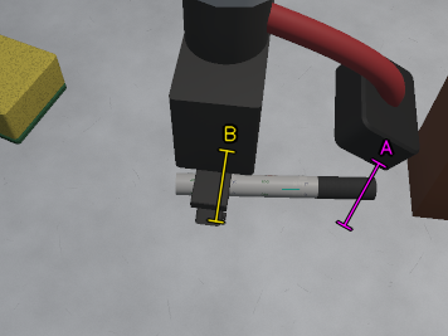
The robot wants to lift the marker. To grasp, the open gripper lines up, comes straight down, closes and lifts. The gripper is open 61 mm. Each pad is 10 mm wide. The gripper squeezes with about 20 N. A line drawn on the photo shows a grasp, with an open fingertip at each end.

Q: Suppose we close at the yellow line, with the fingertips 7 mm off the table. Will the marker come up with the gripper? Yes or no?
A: Yes
